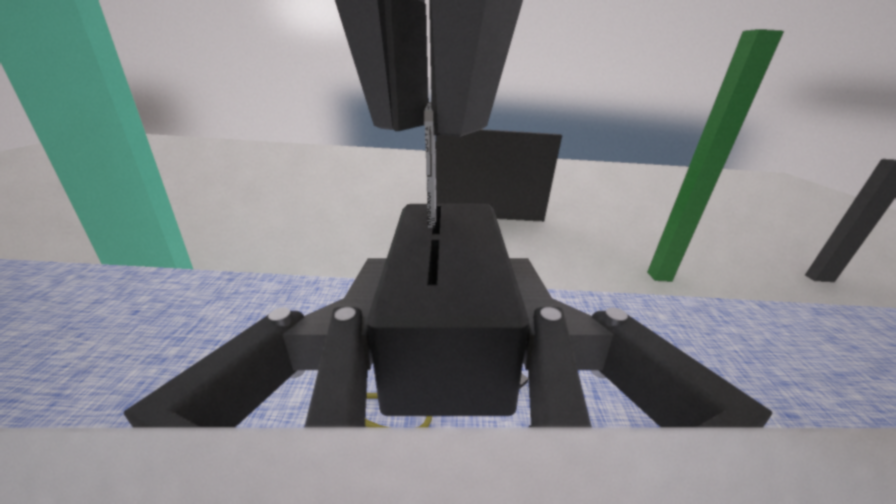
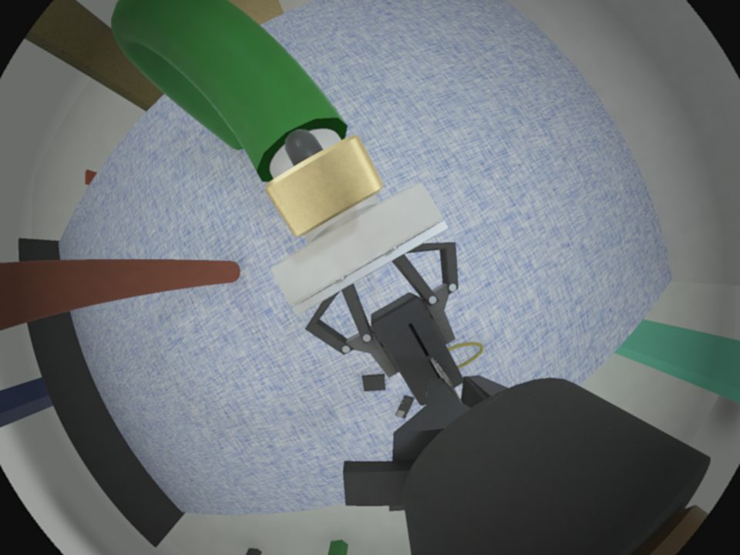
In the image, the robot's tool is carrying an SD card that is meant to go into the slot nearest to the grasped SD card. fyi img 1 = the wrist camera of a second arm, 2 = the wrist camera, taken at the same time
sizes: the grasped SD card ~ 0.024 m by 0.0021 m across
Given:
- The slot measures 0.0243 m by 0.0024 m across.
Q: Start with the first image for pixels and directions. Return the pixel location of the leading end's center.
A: (432, 212)
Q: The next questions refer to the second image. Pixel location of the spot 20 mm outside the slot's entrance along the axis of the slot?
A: (447, 387)
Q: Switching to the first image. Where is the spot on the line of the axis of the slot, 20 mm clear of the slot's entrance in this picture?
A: (436, 158)
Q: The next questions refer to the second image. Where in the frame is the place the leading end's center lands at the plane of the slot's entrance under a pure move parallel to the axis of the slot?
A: (438, 371)
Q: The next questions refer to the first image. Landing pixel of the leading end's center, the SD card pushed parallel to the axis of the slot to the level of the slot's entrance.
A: (432, 221)
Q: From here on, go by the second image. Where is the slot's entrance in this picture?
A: (438, 374)
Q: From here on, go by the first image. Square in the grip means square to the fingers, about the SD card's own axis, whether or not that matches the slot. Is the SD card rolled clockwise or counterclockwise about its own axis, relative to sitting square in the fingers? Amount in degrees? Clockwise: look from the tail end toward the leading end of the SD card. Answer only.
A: Counterclockwise, 31°
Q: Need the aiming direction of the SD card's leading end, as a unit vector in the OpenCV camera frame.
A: [0.00, 0.88, 0.47]
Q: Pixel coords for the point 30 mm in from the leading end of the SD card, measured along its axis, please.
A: (430, 113)
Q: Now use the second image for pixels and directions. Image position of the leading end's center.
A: (440, 372)
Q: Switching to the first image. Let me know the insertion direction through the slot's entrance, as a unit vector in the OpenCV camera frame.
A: [0.00, 0.88, 0.47]
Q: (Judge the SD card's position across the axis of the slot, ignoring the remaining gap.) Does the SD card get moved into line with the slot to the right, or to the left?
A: right
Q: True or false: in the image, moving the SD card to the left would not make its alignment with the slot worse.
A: False
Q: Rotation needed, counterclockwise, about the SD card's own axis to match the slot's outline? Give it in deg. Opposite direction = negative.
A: -1
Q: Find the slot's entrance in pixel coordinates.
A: (437, 219)
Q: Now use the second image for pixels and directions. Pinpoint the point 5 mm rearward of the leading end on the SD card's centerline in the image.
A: (442, 375)
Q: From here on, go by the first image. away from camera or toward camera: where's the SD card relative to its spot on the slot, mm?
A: toward camera, 2.3 mm
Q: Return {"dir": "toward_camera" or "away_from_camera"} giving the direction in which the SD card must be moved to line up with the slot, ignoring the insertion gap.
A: {"dir": "away_from_camera"}
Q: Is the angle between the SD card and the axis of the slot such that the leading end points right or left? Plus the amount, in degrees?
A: 0°
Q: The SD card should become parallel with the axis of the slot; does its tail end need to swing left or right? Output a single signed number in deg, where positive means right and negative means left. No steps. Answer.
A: 0
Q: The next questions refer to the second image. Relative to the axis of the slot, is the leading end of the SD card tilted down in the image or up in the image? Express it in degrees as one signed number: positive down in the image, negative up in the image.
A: 0
